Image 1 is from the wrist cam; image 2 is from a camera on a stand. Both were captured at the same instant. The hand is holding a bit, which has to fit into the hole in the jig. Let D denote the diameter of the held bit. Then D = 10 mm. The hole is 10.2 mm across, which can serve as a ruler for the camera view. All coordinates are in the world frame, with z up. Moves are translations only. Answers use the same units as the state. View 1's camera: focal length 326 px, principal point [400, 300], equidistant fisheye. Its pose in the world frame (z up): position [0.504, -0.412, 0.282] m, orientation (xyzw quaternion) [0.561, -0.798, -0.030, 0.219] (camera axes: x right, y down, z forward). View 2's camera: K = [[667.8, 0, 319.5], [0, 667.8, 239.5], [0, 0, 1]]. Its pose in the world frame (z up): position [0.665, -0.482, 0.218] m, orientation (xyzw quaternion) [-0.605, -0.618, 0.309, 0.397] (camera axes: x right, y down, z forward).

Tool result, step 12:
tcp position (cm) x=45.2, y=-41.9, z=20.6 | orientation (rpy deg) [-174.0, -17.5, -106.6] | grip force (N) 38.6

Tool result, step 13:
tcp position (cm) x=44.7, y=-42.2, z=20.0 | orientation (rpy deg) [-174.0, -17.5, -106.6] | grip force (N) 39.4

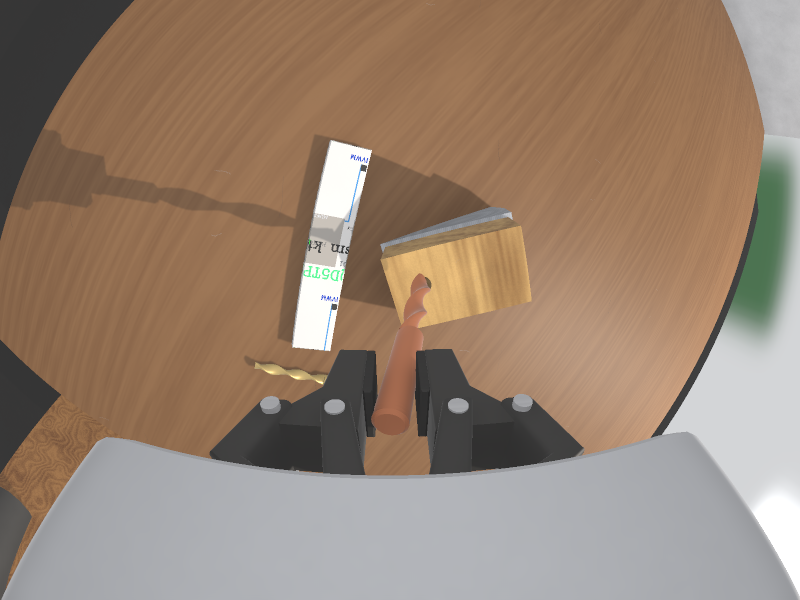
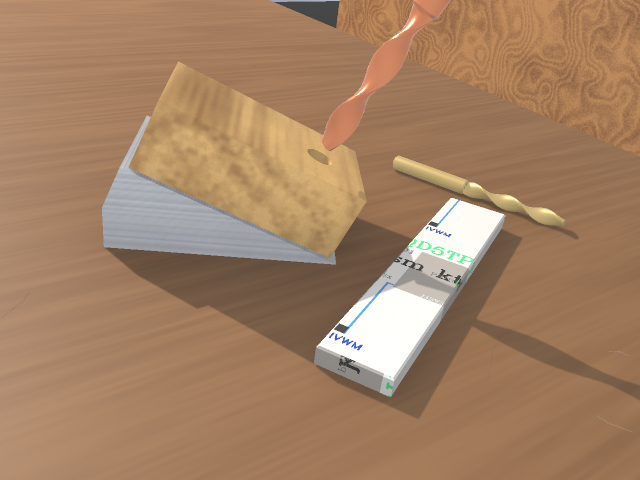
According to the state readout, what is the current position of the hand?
x=44.7, y=-42.2, z=20.0

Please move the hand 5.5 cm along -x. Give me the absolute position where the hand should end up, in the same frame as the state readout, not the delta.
x=39.2, y=-42.2, z=20.0

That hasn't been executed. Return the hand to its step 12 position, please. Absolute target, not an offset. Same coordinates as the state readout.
x=45.2, y=-41.9, z=20.6

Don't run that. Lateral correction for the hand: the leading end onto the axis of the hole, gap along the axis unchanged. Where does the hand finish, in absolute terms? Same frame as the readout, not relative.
x=44.3, y=-42.1, z=20.0
